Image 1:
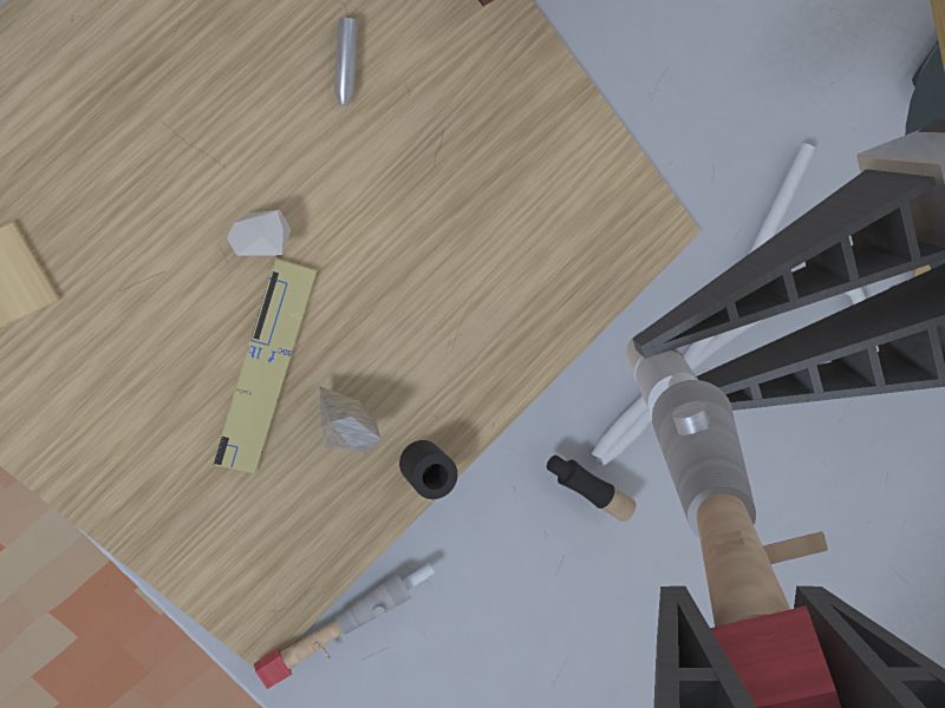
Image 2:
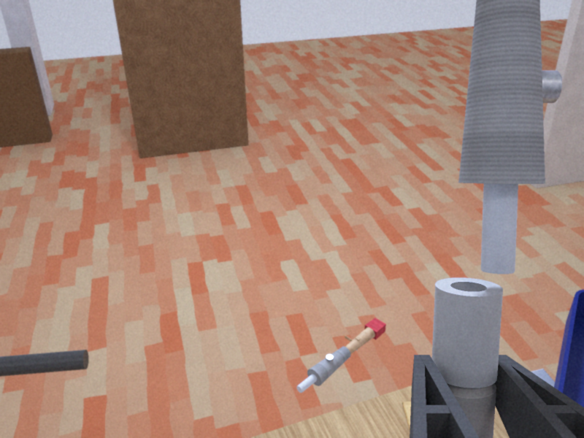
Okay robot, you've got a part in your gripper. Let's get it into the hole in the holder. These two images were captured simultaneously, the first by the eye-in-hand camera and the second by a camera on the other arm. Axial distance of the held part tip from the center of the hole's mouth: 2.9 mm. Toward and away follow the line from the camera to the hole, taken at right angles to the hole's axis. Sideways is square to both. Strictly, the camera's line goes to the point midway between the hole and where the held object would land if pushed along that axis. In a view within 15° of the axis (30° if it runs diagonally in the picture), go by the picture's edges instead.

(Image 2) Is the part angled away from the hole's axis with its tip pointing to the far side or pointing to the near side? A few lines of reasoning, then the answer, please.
If it were straight, the part would be seen about 76° from end-on
It's seen about 81° from end-on
Its rear end leans 81 - 76 = 5° to the far side, so its tip points to the near side
Answer: Near side
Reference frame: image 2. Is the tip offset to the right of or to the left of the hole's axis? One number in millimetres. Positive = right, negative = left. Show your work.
Tip at (497, 271), hole at (468, 286)
Gap along the axis ≈ 2.9 mm
Pushed straight in, it lands at (496, 289)
Its miss has a component of 28.0 px right
Scale that way ≈ 6.79 px/mm
Offset = 28.0 / 6.79 = 4.1 mm
Answer: 4.1
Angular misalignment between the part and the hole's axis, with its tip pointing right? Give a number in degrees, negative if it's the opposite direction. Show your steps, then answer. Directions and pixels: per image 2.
Tip at (497, 271)
30 mm back along its center line: (504, 72)
If it were straight, that would be at (510, 70)
The difference has a component of 5.5 px left
At about 7.28 px/mm, that's 5.5 / 7.28 = 0.8 mm
Its rear end leans asin(0.8 / 30) = 2° that way, so its tip points right
Answer: 2
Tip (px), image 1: (682, 385)
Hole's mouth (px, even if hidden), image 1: (677, 402)
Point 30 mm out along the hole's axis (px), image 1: (717, 476)
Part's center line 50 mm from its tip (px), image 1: (728, 538)
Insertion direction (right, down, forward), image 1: [0.03, -0.30, 0.95]
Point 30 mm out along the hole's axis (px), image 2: (479, 91)
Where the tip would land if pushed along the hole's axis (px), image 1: (679, 380)
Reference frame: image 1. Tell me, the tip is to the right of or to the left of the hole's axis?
Right
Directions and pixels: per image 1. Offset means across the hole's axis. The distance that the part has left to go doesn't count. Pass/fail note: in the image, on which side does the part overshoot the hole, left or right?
Right
